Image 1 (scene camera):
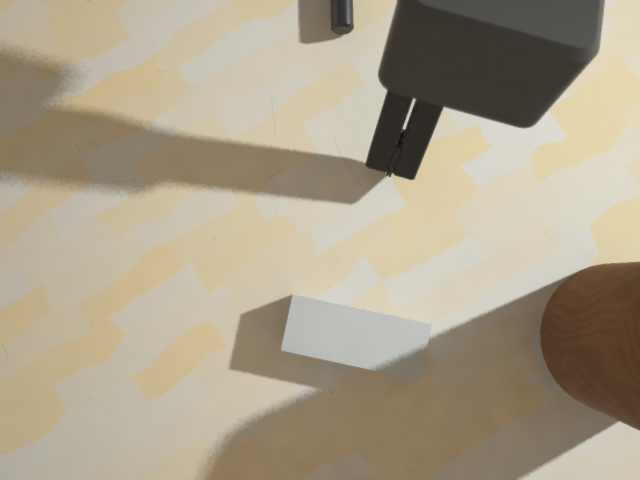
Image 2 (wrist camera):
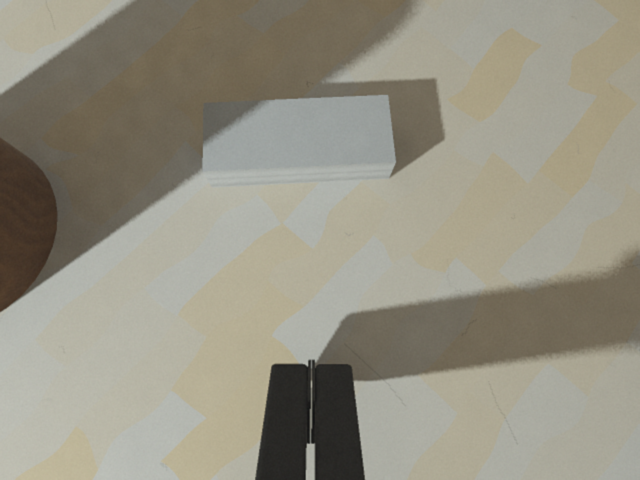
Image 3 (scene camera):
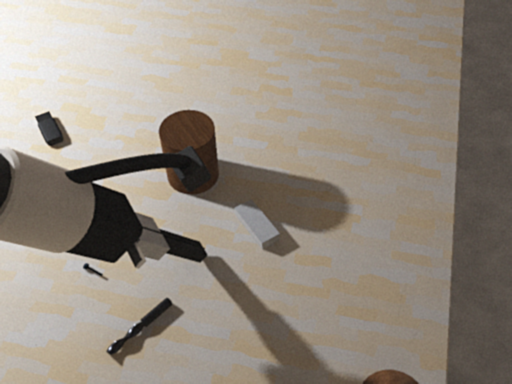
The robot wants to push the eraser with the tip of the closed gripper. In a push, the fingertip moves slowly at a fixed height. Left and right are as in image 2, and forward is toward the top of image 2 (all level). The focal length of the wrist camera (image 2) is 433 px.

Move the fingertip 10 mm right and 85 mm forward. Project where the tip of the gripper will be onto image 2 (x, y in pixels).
[341, 107]

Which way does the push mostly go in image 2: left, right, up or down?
up

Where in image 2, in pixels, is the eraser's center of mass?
[298, 141]

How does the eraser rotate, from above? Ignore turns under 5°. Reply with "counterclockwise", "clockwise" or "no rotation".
counterclockwise
